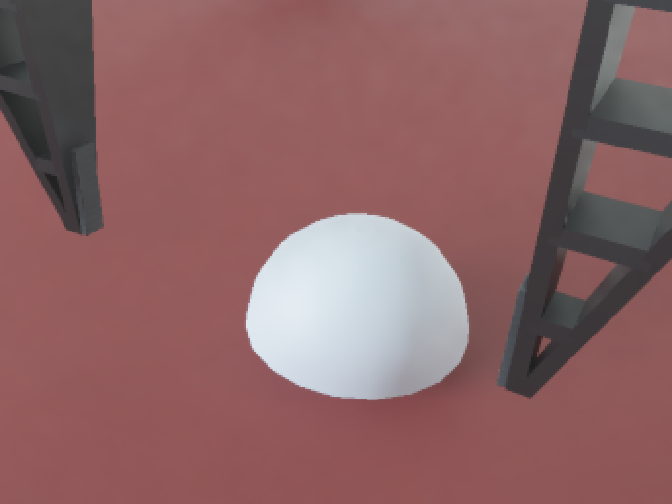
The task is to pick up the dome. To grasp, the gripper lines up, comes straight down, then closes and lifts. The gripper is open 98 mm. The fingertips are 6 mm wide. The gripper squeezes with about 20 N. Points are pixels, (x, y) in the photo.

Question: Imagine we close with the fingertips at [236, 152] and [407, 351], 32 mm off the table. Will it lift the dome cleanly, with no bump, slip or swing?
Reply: No.
